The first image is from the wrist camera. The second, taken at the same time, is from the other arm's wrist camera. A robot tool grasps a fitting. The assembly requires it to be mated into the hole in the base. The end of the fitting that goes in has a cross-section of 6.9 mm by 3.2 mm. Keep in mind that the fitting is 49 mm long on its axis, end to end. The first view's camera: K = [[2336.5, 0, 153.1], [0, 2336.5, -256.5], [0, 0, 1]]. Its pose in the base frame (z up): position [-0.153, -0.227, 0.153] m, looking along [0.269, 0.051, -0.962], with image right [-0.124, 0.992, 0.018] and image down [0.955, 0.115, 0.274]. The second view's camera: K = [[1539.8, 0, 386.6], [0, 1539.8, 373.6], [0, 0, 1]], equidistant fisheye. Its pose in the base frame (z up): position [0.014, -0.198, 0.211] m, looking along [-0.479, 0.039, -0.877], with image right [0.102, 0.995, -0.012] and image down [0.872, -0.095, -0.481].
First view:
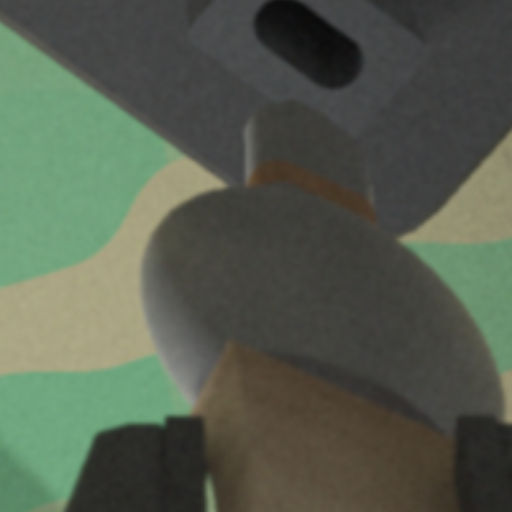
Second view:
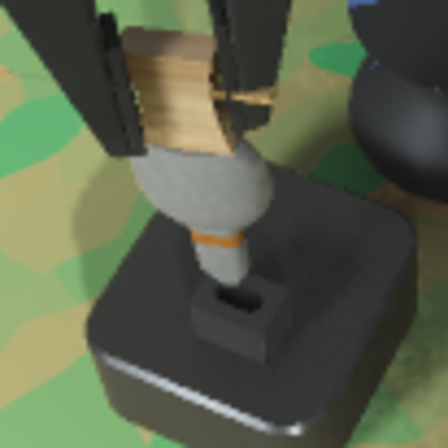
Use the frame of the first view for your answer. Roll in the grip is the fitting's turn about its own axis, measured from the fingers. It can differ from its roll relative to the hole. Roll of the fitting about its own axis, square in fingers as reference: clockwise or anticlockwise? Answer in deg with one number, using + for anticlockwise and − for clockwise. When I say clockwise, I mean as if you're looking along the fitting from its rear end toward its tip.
-26
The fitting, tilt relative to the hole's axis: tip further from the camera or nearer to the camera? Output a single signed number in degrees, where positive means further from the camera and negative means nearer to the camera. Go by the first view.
1
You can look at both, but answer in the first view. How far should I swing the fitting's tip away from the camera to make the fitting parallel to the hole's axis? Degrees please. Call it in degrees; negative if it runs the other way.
-1
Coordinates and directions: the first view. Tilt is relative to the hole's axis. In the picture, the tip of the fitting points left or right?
right
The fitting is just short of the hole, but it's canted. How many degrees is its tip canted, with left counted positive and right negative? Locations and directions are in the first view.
-2°
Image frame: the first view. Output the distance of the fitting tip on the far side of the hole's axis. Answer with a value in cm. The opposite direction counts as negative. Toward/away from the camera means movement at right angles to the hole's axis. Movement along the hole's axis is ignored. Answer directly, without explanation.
0.13
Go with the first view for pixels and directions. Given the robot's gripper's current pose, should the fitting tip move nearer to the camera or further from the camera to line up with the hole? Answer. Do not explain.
nearer
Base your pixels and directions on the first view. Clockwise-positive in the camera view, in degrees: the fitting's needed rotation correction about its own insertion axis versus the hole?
13°
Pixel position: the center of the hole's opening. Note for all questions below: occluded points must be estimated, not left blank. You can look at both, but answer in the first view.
[308, 43]
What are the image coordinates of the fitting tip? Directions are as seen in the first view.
[303, 116]
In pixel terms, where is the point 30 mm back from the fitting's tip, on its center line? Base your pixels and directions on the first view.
[328, 405]
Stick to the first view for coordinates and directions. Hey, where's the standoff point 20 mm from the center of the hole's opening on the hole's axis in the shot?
[341, 202]
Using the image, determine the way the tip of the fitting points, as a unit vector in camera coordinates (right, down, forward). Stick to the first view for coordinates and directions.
[0.03, -0.26, 0.97]
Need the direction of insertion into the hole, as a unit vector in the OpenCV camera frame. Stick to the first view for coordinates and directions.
[-0.02, -0.27, 0.96]
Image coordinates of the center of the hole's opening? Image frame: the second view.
[238, 296]
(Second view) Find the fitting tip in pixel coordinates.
[229, 280]
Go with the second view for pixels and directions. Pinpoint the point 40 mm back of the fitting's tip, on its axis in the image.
[180, 94]
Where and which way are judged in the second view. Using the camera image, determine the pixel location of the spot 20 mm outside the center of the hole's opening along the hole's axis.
[224, 215]
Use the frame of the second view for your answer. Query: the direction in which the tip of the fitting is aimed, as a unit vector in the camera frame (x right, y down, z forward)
[0.06, 0.48, 0.87]
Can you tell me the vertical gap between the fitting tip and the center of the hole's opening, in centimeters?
0.68 cm
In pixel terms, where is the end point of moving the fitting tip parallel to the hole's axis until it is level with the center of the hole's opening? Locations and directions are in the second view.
[234, 306]
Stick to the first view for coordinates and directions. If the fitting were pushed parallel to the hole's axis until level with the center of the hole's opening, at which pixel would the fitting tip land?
[294, 66]
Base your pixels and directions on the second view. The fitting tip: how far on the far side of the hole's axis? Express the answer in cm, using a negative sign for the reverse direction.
-0.15
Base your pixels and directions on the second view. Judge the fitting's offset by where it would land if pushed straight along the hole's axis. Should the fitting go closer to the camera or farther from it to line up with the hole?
Farther
